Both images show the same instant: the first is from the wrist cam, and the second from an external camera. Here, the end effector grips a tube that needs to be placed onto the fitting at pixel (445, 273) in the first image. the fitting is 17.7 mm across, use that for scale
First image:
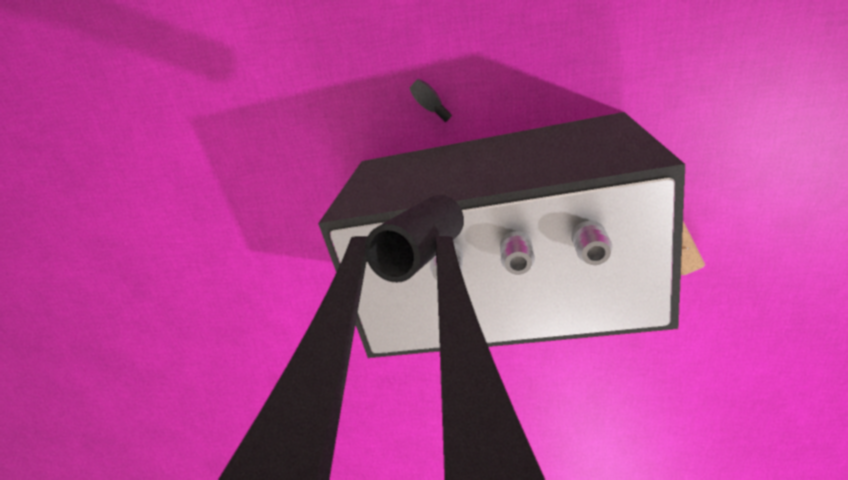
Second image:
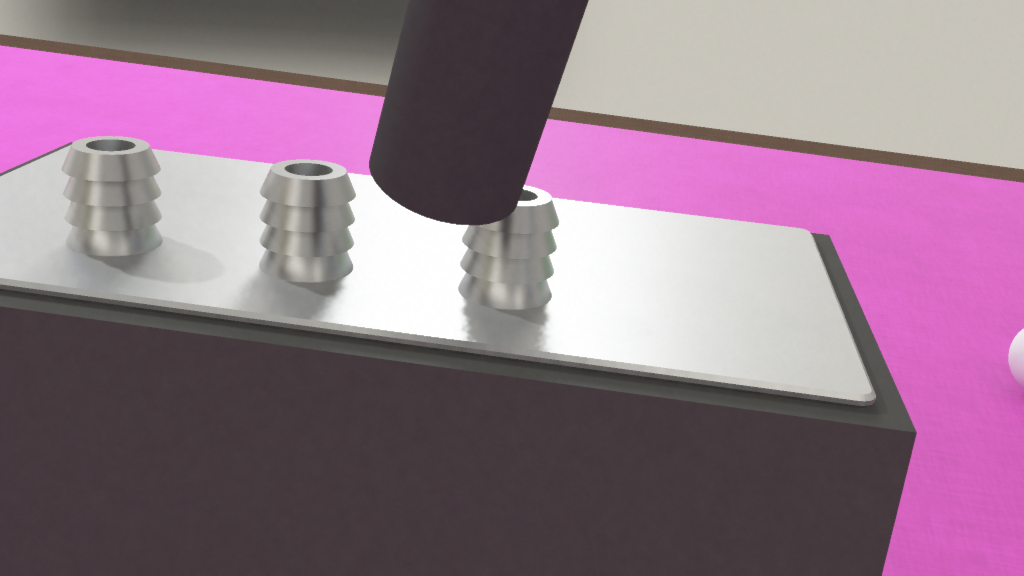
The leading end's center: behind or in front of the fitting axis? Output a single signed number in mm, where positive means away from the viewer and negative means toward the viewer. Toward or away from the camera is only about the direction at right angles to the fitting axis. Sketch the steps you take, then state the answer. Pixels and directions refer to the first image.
The first image: leading end at (441, 218), fitting at (445, 273)
The second image: leading end at (444, 180), fitting at (513, 194)
Let g be the gap along the axis, d the offset away from the first image's camera, and s the offset to the right in the first image
s ≈ -6.0 mm
In the first image it looks -25.0 mm out along the axis: 0.55 g + 0.84 d + 0.02 s = -25.0
In the second image it looks 1.0 mm out along the axis: 0.96 g + 0.25 d + 0.12 s = 1.0
Solving: g = 11.5 mm, d = -37.1 mm
Answer: -37.1
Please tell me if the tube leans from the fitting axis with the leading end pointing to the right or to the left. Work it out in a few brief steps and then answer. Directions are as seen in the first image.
Leading end at (441, 218)
50 mm back along its center line: (394, 251)
If it were straight, that would be at (430, 277)
The difference has a component of 39.5 px to the left
At about 2.69 px/mm, that's 39.5 / 2.69 = 14.7 mm
Its tail end leans asin(14.7 / 50) = 17° that way, so its leading end points to the right
Answer: right
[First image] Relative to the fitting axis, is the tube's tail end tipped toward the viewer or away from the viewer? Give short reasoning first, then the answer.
Leading end at (441, 218)
50 mm back along its center line: (394, 251)
If it were straight, that would be at (430, 277)
The difference has a component of 16.3 px toward the viewer
At about 2.27 px/mm, that's 16.3 / 2.27 = 7.2 mm
Its tail end leans asin(7.2 / 50) = 8° that way, so its leading end points away from the viewer
Answer: toward
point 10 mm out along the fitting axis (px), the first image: (444, 283)
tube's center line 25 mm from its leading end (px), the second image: (490, 26)
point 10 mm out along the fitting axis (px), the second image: (518, 140)
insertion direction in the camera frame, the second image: [-0.09, 0.93, 0.36]
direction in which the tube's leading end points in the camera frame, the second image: [-0.28, 0.77, 0.57]
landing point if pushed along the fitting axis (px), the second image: (439, 255)
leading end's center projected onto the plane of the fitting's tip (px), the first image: (443, 208)
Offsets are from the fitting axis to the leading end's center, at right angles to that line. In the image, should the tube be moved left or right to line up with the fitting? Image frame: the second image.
Right
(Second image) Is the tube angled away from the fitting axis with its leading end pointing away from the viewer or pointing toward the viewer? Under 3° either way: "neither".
away
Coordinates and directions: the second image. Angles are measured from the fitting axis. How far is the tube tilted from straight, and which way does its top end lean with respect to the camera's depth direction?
15 degrees, top end toward the camera
